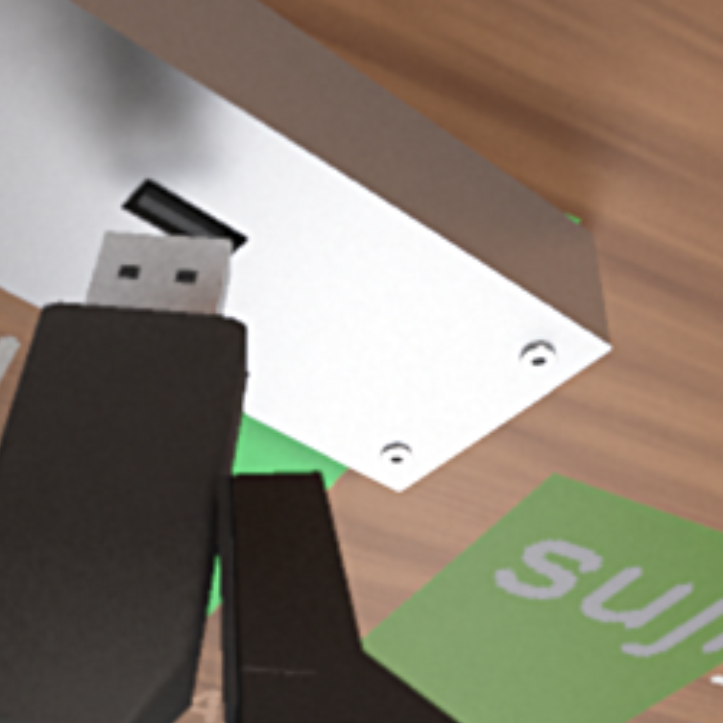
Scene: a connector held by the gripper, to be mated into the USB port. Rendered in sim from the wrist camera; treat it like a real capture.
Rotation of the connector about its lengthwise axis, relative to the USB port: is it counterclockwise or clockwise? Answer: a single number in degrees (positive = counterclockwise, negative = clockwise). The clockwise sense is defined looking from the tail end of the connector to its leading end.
38.3

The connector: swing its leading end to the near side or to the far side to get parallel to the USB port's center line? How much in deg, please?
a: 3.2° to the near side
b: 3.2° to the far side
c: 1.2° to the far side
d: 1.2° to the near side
a

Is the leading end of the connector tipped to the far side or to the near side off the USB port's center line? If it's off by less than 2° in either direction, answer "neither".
far side

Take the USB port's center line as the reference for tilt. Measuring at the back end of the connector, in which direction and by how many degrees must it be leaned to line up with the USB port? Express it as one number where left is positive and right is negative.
-6.0°

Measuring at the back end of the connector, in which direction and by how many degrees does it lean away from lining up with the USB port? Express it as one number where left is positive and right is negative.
+6.0°

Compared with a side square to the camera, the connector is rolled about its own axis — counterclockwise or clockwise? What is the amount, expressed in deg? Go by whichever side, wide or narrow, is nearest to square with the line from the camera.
counterclockwise, 13.5°

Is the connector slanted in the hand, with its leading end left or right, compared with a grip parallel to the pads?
right
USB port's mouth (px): [186, 222]
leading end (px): [169, 252]
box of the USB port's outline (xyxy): [118, 176, 252, 266]
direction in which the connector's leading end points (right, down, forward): [0.12, -0.78, 0.61]
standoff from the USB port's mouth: 5.4 mm
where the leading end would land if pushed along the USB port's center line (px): [172, 212]
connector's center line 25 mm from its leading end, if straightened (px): [151, 462]
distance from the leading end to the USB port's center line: 1.8 mm
